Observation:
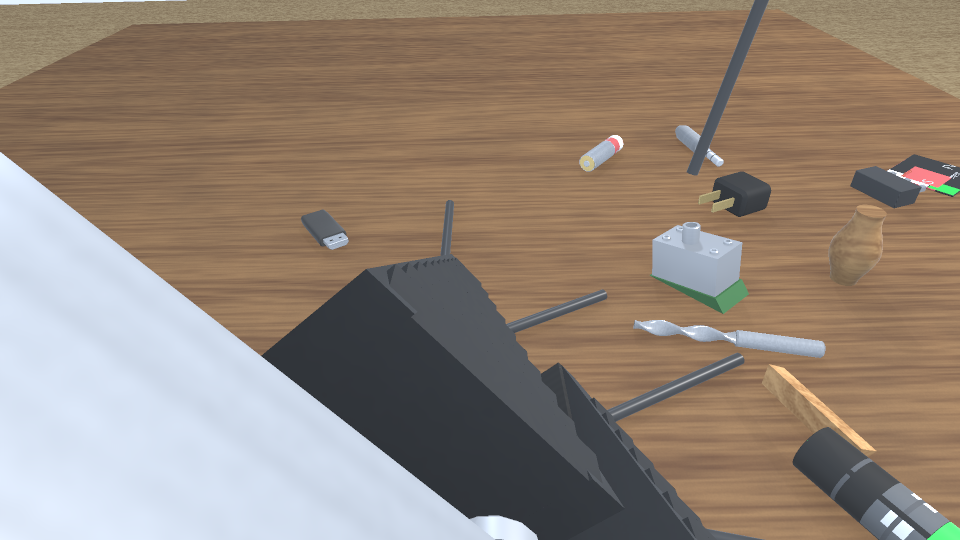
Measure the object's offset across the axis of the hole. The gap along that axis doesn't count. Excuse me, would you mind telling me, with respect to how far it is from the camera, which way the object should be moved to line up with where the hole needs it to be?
Farther from the camera
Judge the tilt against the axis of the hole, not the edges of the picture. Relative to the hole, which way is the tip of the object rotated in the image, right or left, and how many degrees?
Left, 18 degrees
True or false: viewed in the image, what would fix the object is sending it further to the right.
True
